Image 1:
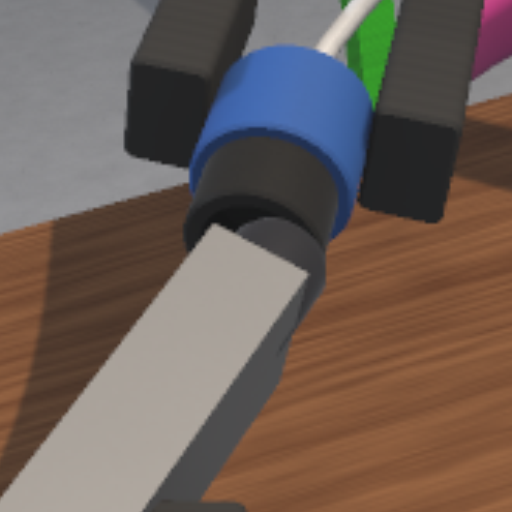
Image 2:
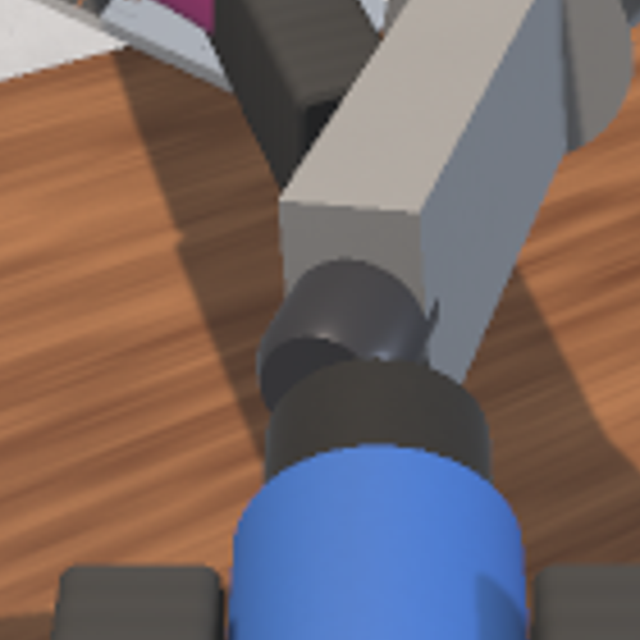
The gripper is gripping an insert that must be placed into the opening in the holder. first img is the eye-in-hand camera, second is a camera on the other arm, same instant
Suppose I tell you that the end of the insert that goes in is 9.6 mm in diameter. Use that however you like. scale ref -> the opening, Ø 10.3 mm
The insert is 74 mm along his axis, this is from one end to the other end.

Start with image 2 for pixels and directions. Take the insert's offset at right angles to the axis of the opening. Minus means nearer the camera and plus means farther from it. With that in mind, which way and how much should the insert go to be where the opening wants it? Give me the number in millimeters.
+2.2 mm
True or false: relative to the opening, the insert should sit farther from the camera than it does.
True
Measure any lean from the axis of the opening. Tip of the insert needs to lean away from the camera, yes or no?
Yes
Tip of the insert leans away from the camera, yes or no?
No
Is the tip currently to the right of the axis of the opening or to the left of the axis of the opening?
Left
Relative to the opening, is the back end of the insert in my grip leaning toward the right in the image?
Yes
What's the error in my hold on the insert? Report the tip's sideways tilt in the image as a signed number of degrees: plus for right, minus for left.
-16.3°
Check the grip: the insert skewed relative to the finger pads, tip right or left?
Left
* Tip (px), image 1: (288, 249)
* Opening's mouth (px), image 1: (251, 247)
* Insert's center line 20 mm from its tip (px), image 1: (182, 395)
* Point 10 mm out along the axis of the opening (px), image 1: (230, 315)
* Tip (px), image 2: (320, 392)
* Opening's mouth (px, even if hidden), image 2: (377, 438)
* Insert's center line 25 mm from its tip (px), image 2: (424, 198)
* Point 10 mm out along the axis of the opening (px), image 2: (377, 329)
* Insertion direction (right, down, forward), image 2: [0.00, 0.48, -0.88]
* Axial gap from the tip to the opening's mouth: 1.7 mm
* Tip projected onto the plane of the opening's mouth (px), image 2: (319, 411)
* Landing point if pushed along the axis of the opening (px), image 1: (291, 238)
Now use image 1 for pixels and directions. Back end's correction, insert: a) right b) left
a
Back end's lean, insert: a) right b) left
b
